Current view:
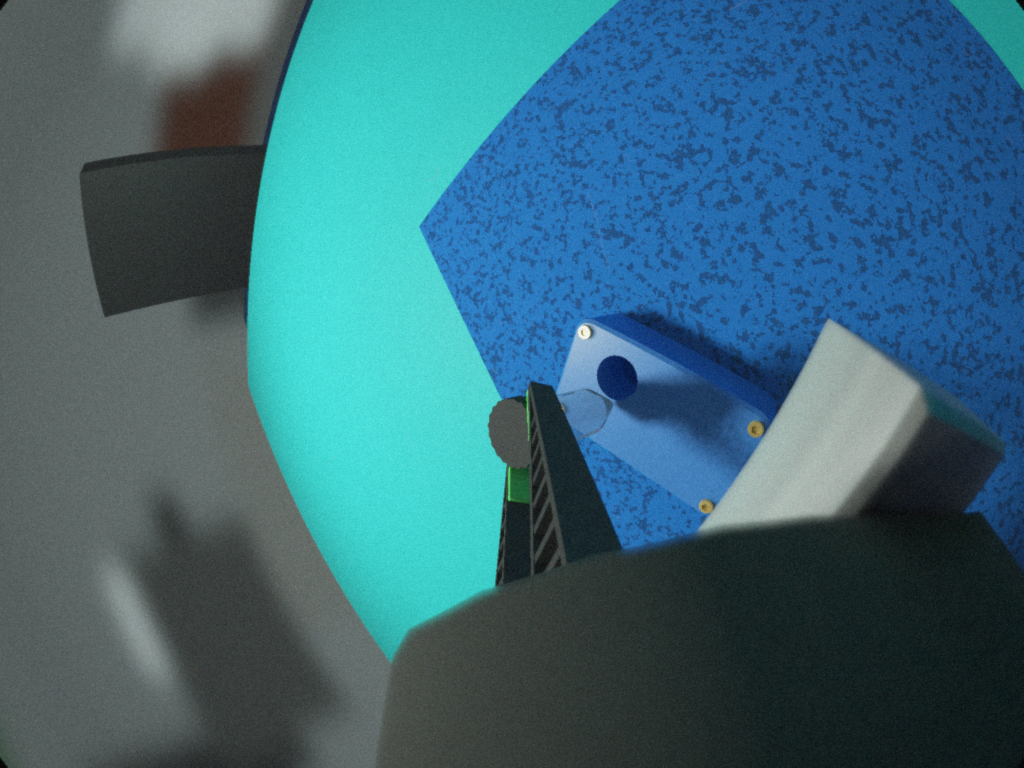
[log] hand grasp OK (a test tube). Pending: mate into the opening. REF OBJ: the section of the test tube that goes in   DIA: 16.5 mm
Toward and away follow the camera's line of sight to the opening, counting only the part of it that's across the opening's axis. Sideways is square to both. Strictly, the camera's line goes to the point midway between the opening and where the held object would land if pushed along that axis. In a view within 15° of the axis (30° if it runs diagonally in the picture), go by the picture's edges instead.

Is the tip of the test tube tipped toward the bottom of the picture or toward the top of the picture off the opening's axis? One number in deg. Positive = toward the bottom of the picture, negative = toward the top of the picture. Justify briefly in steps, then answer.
Tip at [608, 404]
50 mm back along its center line: [516, 432]
If it were straight, that would be at [524, 453]
The difference has a component of 21.6 px toward the top of the picture
At about 3.48 px/mm, that's 21.6 / 3.48 = 6.2 mm
Its rear end leans asin(6.2 / 50) = 7° that way, so its tip points toward the bottom of the picture
Final answer: 7

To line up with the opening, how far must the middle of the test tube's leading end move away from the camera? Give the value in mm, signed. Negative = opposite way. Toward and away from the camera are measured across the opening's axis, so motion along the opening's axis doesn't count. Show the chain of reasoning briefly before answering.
Tip at [608, 404], opening at [616, 378]
Gap along the axis ≈ 3.7 mm
Pushed straight in, it lands at [613, 402]
Its miss has a component of 14.4 px further from the camera
Scale that way ≈ 2.2 px/mm
Offset = 14.4 / 2.2 = 6.5 mm
Final answer: -6.5
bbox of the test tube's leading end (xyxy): [604, 399, 613, 410]
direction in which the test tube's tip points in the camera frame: [0.71, -0.12, 0.69]
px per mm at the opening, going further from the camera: 2.2
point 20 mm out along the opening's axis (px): [589, 391]
